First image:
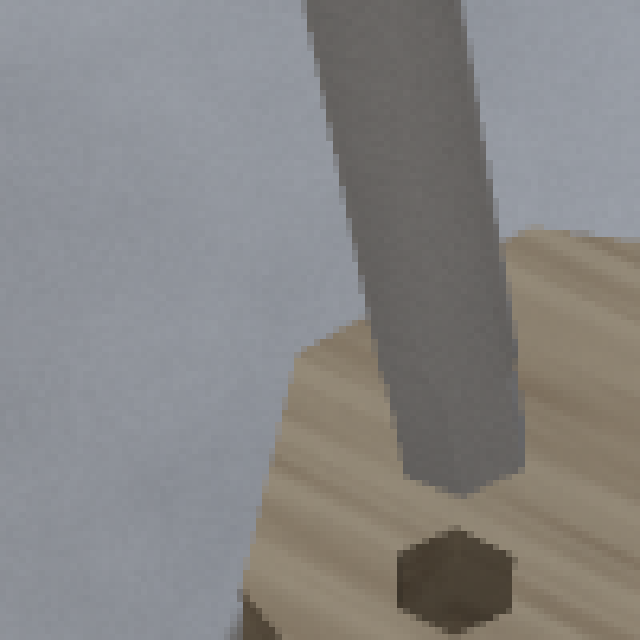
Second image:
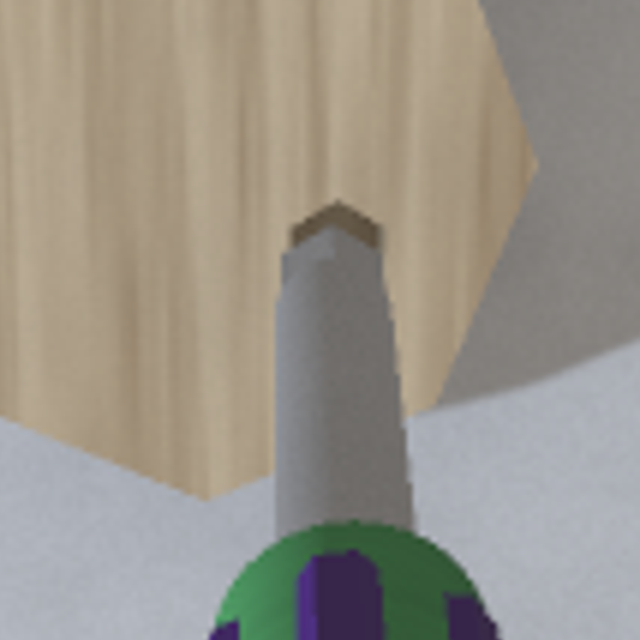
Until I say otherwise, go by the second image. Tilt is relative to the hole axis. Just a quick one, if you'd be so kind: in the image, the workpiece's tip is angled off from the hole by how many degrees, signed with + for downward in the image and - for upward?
-9.9°
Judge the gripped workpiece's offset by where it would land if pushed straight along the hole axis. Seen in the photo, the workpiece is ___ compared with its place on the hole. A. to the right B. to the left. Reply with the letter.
B
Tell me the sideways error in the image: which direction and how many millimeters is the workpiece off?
Left, 1.0 mm
